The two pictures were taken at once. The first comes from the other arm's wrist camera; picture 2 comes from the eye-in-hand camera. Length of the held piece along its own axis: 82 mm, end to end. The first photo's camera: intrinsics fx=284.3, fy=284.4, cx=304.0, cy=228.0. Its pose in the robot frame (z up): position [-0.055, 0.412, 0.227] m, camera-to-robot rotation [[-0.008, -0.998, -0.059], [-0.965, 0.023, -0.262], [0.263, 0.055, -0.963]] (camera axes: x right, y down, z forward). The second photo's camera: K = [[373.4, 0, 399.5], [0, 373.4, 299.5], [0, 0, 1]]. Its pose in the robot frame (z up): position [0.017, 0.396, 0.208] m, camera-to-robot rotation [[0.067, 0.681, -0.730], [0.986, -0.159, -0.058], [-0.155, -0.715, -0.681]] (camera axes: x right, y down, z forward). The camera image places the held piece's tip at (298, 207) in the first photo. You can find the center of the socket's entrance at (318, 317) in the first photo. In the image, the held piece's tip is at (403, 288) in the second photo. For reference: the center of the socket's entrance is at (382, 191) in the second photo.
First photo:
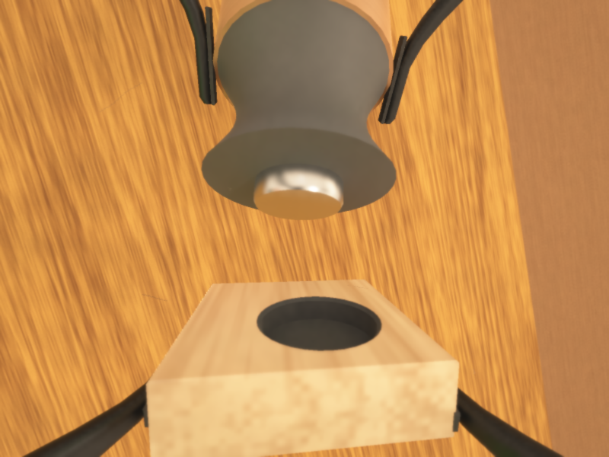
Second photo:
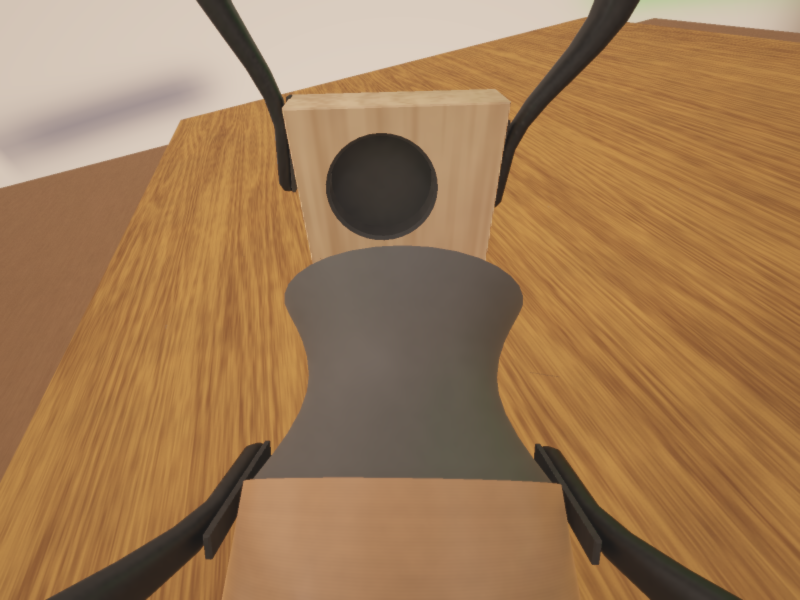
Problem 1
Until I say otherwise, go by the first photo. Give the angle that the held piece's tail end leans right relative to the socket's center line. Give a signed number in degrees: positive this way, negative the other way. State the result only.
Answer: 1.1
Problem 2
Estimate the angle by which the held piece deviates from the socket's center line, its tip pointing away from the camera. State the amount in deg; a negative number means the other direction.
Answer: -22.7
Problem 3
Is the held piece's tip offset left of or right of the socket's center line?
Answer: Left
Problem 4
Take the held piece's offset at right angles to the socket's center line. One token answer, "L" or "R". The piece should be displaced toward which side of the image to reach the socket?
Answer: R
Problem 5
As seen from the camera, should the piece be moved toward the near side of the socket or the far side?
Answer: near
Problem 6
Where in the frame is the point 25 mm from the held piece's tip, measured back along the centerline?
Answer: (301, 132)
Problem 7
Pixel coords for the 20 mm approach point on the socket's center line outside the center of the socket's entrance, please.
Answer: (319, 241)
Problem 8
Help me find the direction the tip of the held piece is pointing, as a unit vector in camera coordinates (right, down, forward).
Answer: [-0.03, 0.96, -0.28]
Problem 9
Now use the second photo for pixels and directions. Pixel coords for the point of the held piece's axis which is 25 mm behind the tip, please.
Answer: (402, 388)
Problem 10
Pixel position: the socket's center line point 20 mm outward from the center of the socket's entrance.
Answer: (384, 225)
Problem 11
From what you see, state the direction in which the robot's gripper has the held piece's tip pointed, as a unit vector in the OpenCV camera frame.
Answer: [0.01, -0.88, 0.47]
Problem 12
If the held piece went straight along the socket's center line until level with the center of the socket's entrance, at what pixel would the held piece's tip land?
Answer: (397, 232)
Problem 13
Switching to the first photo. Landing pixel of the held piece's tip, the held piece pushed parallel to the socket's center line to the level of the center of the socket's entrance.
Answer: (297, 299)
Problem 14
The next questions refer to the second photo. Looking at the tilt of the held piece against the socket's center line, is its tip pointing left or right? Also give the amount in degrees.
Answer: 5.0 degrees right
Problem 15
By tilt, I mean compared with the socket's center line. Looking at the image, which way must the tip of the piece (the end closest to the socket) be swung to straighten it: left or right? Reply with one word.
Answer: left
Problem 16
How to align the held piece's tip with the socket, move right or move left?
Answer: Left
